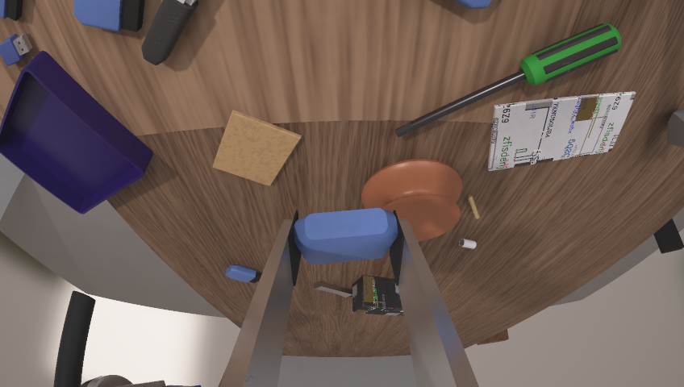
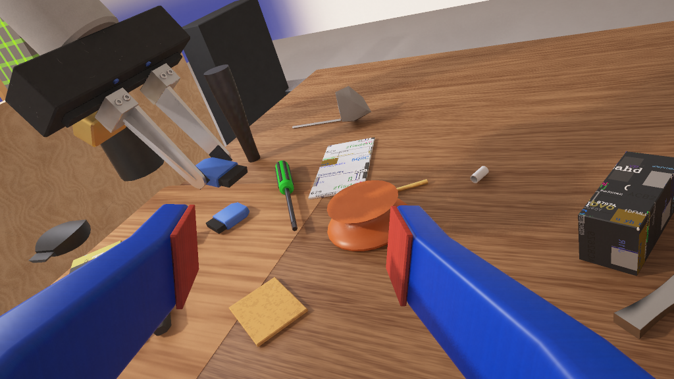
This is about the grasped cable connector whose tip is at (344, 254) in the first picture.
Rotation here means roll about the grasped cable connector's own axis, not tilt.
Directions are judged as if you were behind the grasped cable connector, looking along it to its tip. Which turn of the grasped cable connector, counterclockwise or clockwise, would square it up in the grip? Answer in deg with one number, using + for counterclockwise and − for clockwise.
-5
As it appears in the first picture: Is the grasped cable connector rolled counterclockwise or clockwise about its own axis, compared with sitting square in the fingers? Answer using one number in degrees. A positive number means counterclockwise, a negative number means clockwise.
5
